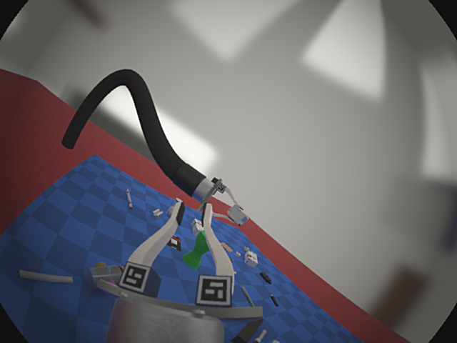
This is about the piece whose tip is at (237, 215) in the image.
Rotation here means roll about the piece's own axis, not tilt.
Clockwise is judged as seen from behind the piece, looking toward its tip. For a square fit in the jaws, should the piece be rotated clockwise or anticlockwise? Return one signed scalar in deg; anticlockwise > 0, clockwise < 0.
-13
